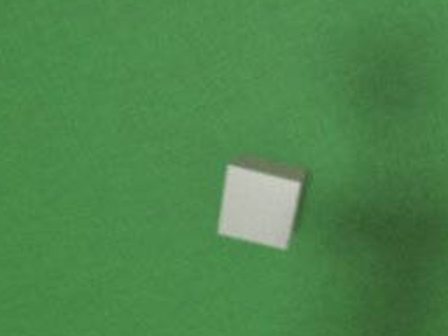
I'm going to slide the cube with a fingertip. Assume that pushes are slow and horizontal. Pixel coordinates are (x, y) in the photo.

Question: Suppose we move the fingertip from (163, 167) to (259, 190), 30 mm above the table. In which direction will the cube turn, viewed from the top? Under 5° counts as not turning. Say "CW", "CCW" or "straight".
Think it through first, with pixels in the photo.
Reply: In the photo, it goes mostly right.
The center of mass is at (263, 199). Projected to the push's height, it's at (261, 204).
The push's line passes above the center of mass.
Pushing right, above the center of mass, turns it clockwise.
Answer: CW
